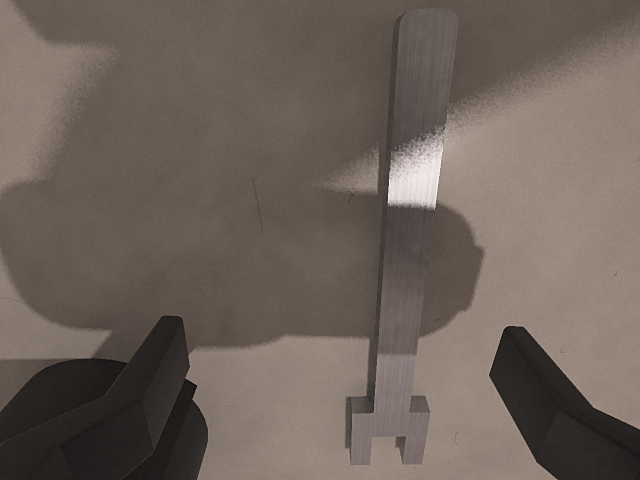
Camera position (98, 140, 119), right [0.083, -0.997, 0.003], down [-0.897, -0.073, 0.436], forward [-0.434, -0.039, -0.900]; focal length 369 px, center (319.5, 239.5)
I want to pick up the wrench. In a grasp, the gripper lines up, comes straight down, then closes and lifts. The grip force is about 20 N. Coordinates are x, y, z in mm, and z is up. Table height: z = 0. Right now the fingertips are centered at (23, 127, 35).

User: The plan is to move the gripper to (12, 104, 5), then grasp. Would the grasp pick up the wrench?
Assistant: Yes.

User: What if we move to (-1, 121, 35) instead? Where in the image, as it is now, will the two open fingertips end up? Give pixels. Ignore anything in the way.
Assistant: (210, 403) and (492, 410)

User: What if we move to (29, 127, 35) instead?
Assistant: (185, 327) and (502, 336)

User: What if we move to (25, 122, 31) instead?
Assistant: (207, 331) and (508, 340)

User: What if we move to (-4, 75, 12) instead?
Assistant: (349, 365) and (582, 372)

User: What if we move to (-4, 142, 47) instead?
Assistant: (130, 439) and (439, 446)

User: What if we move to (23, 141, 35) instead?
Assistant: (137, 341) and (449, 350)

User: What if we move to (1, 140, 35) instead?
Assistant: (150, 394) and (437, 402)
